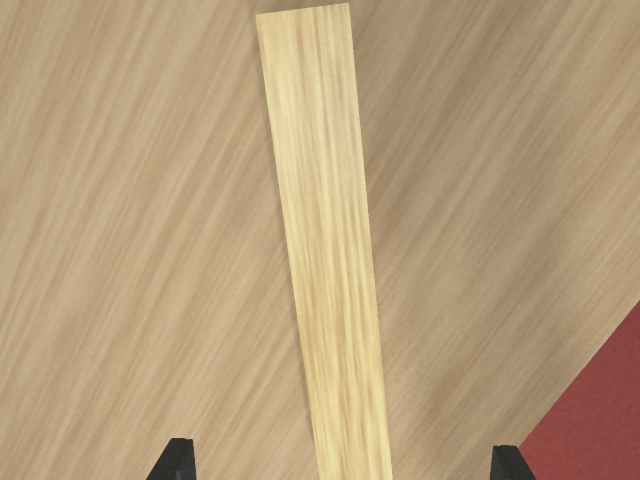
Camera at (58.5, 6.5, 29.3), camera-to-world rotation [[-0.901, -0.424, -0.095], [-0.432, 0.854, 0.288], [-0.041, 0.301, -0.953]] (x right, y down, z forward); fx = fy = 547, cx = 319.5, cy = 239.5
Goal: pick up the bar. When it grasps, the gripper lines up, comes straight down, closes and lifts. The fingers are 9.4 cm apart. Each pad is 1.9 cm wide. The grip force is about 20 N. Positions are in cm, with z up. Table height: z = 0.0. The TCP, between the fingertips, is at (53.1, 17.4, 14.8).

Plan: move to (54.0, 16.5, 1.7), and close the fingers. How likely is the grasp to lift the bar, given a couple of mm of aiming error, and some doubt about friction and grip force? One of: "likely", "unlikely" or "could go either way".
could go either way

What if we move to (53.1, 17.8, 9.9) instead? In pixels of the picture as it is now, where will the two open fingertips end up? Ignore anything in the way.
(223, 387) and (453, 391)

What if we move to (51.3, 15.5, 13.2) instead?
(277, 409) and (553, 414)
